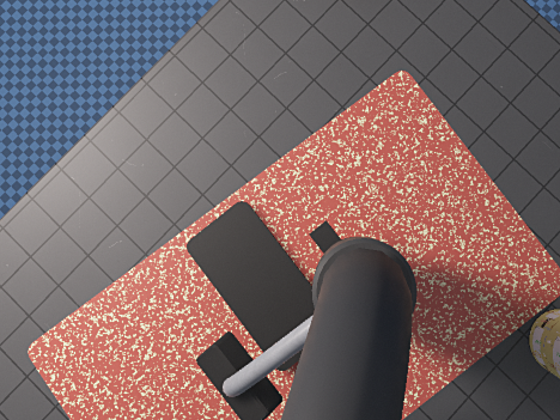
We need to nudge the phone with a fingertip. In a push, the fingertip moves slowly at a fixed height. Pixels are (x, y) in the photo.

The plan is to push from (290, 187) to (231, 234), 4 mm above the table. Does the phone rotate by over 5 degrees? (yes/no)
yes
